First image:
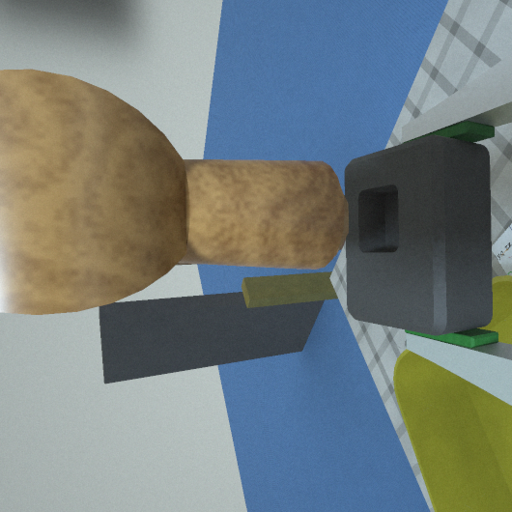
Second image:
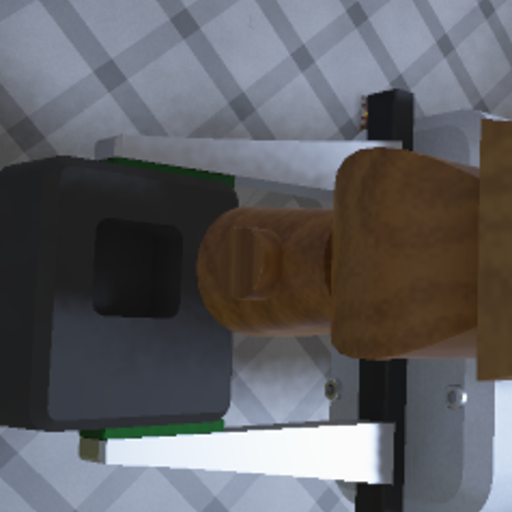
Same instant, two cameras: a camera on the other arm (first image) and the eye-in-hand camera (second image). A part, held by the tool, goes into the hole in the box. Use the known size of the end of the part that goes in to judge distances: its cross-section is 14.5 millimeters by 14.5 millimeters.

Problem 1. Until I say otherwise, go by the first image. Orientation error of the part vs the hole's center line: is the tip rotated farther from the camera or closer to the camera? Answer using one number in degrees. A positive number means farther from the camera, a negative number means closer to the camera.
0
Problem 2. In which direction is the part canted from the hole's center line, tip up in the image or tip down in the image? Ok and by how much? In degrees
0°
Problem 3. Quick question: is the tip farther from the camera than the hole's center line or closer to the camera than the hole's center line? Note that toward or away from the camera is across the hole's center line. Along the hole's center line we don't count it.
Closer
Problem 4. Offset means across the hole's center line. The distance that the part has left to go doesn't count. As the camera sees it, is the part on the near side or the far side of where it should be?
the near side
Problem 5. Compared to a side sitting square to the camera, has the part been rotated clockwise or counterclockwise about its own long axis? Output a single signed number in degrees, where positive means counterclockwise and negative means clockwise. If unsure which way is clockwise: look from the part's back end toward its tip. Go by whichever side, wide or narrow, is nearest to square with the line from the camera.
5
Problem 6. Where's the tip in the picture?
(339, 218)
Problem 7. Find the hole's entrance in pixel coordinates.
(377, 220)
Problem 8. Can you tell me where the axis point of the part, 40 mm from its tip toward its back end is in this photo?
(90, 210)
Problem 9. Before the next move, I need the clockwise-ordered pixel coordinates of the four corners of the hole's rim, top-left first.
(357, 191), (397, 183), (399, 252), (359, 252)
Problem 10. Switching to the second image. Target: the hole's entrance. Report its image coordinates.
(139, 269)
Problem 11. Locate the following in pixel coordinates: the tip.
(244, 274)
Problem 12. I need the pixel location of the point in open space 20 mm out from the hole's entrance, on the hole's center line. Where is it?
(219, 264)
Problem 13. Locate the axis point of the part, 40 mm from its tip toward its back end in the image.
(442, 265)
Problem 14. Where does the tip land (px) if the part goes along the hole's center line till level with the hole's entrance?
(184, 277)
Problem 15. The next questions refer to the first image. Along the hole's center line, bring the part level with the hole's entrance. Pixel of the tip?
(400, 220)
